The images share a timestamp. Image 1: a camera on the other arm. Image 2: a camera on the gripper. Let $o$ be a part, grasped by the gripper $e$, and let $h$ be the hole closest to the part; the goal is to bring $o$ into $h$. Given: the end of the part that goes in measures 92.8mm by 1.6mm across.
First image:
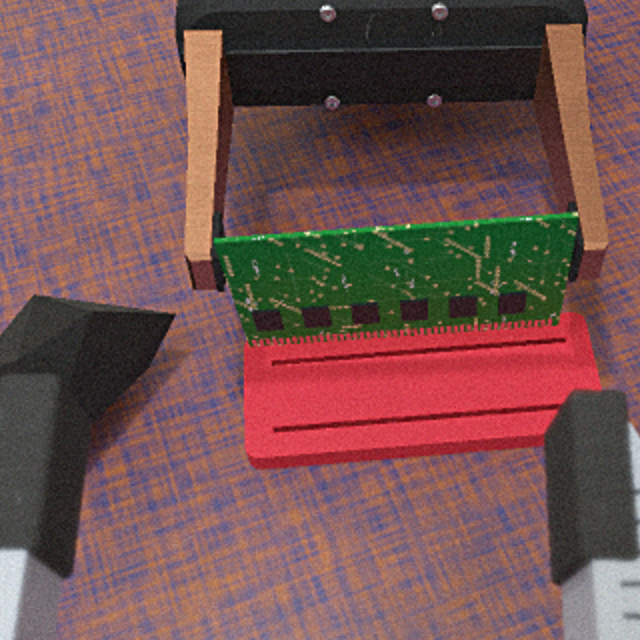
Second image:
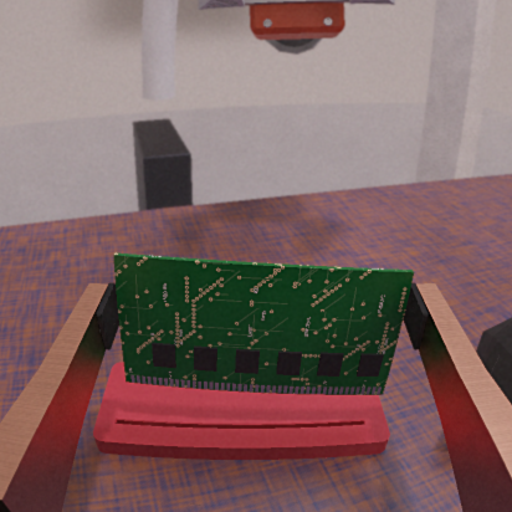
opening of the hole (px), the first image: (419, 350)
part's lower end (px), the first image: (403, 334)
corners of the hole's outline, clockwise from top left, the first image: (278, 359), (559, 337), (560, 342), (278, 364)
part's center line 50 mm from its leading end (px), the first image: (395, 230)
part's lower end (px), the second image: (255, 391)
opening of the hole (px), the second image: (240, 426)
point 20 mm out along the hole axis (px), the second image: (240, 389)
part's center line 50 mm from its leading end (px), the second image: (265, 268)
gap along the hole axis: 15.0 mm
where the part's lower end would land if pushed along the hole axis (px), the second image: (254, 418)
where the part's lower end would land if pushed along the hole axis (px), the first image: (403, 361)
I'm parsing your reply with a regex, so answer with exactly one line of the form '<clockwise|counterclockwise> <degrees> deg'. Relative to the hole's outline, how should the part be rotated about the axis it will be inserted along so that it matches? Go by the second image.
counterclockwise 2.1 deg
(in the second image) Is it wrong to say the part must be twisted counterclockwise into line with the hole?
No
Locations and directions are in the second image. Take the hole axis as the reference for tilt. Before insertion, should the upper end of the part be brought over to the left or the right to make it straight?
left
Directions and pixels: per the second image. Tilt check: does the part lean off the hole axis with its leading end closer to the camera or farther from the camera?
closer
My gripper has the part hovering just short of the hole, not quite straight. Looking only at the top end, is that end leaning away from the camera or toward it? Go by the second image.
Away from the camera.
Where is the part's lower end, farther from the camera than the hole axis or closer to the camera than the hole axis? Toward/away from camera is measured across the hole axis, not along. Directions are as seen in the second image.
farther
